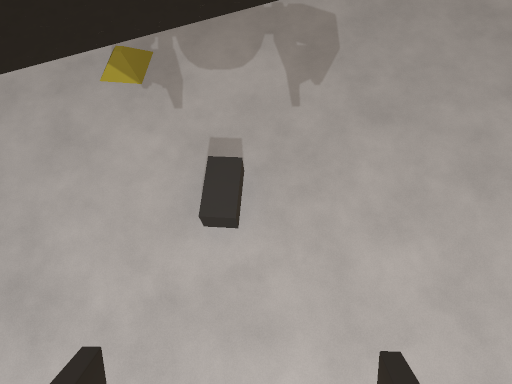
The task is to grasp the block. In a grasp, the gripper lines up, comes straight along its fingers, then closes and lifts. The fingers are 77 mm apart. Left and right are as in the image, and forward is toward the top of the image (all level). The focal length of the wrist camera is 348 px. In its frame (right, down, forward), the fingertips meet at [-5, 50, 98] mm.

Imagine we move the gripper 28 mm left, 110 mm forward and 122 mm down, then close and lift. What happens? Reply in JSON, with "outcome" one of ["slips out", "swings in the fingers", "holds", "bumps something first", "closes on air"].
{"outcome": "holds"}

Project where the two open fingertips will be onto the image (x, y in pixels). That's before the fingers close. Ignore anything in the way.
[167, 200] and [270, 199]

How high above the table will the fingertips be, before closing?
15 mm
